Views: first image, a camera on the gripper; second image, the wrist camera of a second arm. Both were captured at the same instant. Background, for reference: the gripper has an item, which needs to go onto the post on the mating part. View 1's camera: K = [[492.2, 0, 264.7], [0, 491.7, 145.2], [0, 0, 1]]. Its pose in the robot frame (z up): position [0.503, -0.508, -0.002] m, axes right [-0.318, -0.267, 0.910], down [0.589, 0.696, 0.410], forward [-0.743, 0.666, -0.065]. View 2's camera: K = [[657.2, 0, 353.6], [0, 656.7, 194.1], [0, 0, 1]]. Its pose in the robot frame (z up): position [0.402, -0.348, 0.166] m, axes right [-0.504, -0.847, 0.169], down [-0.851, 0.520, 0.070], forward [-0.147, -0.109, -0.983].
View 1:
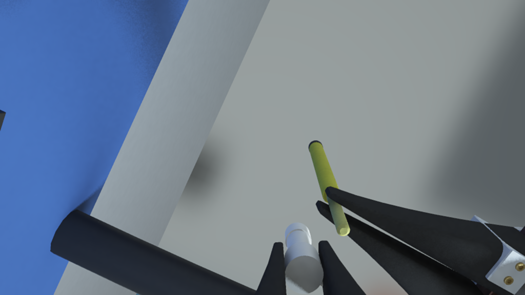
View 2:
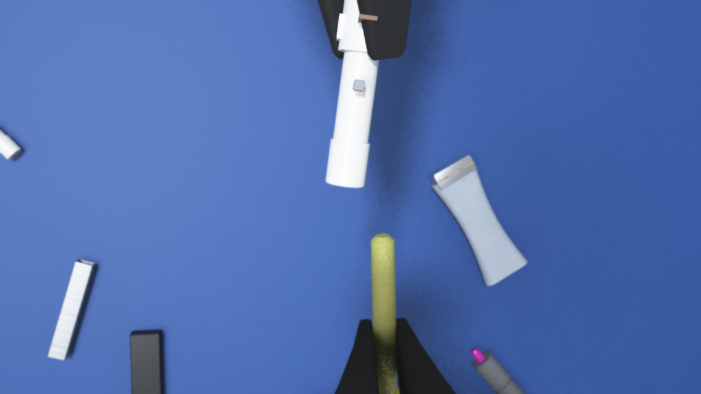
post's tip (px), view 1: x=343, y=231
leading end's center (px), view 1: x=297, y=234
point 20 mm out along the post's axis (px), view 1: x=351, y=256
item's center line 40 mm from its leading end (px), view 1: x=303, y=268
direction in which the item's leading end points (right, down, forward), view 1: [0.02, -0.07, 1.00]
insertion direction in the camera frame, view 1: [0.01, -0.27, 0.96]
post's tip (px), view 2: x=382, y=235
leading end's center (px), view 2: x=344, y=184
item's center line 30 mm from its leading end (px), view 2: x=361, y=58
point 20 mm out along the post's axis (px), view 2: x=380, y=144
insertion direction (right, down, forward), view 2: [0.03, 0.97, 0.24]
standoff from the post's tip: 7.7 mm
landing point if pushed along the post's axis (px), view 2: x=345, y=215
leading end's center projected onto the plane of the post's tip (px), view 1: x=296, y=225

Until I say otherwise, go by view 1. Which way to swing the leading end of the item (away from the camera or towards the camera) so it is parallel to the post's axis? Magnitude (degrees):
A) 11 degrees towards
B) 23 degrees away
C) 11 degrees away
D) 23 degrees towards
A

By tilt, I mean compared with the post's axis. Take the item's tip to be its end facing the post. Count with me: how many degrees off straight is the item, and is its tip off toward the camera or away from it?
11 degrees, away from the camera.

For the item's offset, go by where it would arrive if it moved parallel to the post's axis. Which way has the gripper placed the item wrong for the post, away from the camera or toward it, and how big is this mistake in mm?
Toward the camera, 6.6 mm.

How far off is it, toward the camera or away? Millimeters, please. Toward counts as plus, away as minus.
+6.6 mm

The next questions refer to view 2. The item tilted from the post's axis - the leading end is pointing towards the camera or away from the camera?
towards

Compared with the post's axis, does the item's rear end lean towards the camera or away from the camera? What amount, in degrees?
away, 7 degrees

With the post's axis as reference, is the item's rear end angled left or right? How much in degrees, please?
right, 9 degrees

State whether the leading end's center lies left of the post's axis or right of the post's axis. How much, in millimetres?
left, 8.3 mm

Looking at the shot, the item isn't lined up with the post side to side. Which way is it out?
Left
